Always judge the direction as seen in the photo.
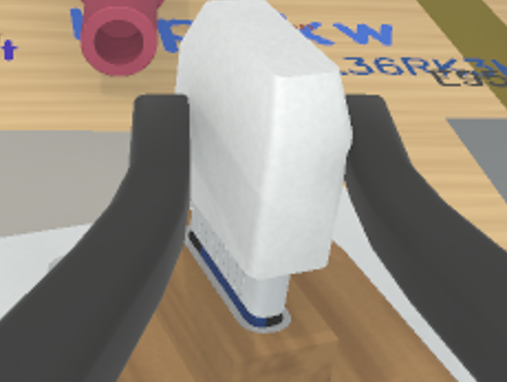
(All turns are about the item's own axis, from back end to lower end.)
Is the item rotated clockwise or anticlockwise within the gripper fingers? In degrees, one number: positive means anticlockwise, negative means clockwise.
+22
